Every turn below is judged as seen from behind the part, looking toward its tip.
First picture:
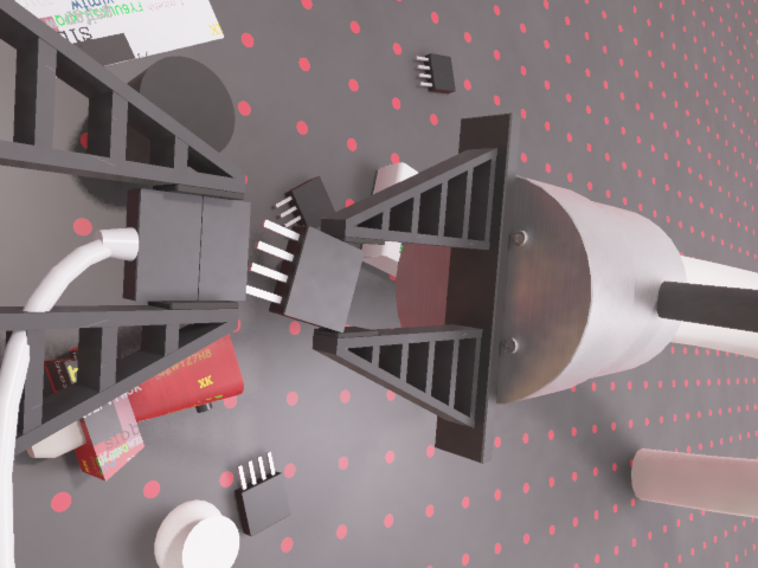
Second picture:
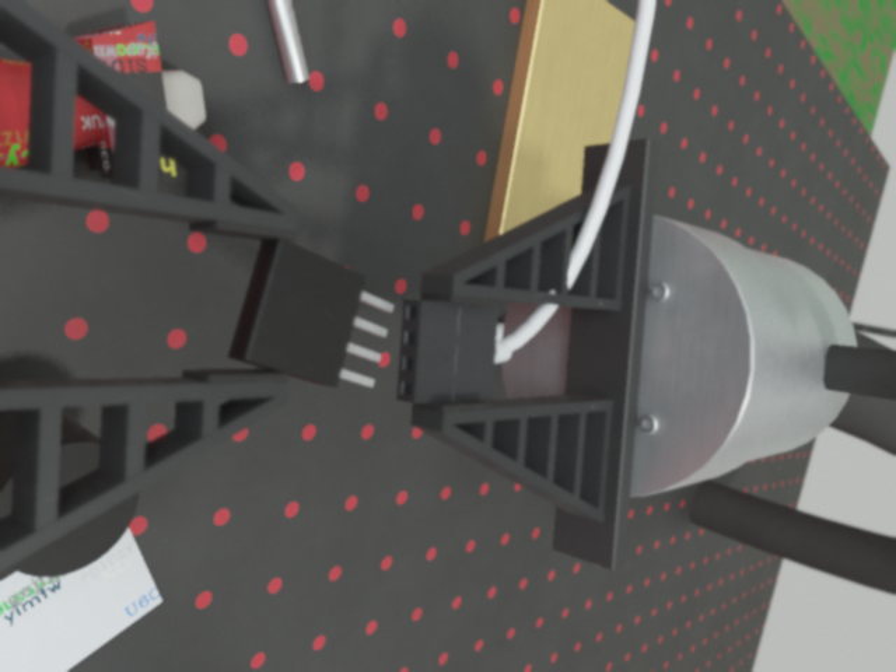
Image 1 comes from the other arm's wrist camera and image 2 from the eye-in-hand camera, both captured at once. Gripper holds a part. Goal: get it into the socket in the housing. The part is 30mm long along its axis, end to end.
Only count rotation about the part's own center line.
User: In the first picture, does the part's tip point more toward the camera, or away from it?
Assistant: Toward
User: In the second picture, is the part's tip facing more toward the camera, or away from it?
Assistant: Away
